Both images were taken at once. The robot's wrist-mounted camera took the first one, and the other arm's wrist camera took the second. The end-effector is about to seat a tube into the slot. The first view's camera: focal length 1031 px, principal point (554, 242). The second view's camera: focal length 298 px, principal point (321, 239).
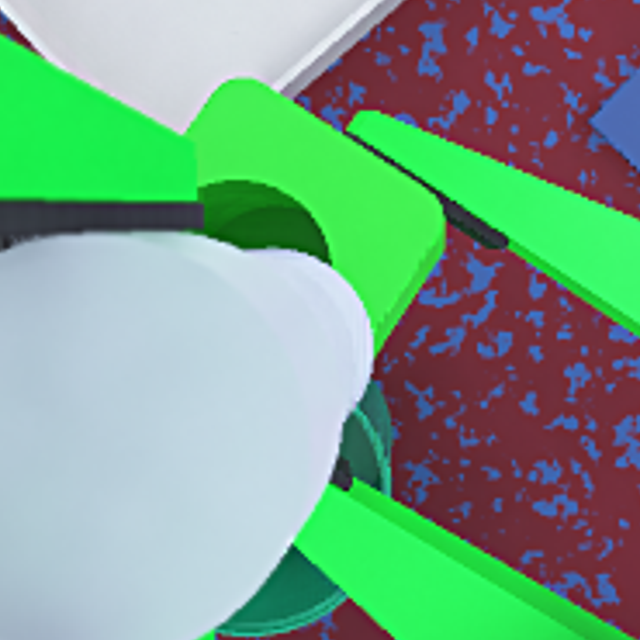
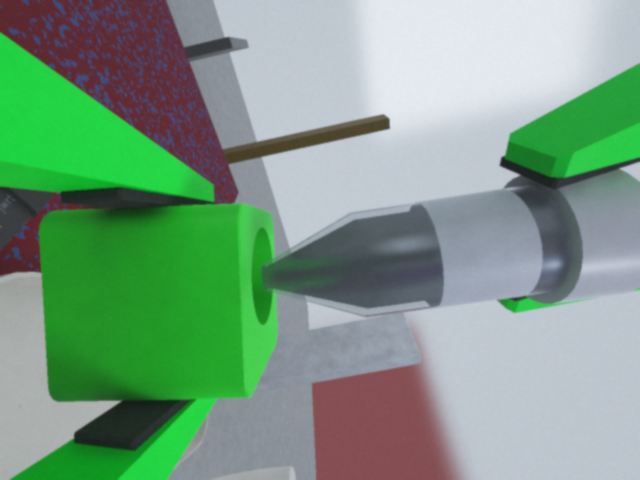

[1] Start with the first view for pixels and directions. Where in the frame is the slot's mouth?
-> (236, 273)
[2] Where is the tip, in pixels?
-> (305, 330)
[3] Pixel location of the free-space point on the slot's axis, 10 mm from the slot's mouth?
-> (219, 269)
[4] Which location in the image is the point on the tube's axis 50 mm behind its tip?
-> (188, 396)
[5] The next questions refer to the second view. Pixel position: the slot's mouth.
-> (264, 275)
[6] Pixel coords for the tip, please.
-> (264, 277)
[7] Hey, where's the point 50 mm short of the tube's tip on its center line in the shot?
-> (495, 243)
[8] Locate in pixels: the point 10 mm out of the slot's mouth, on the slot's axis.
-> (302, 273)
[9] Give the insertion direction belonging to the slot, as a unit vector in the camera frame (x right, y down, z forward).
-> [-1.00, 0.04, 0.03]
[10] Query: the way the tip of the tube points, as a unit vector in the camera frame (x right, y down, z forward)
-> [-0.99, 0.15, 0.04]
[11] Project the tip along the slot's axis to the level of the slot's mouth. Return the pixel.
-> (251, 277)
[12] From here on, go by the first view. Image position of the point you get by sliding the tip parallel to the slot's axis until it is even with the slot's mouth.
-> (308, 330)
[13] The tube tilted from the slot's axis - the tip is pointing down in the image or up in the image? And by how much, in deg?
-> Up, 6°
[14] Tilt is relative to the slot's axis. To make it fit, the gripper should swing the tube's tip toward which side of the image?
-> Left
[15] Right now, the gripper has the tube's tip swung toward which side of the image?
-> Right
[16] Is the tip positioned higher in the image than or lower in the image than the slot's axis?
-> Lower
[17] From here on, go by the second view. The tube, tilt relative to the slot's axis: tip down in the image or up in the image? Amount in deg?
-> Down, 6°
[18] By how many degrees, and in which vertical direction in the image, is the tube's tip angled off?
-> 6° down
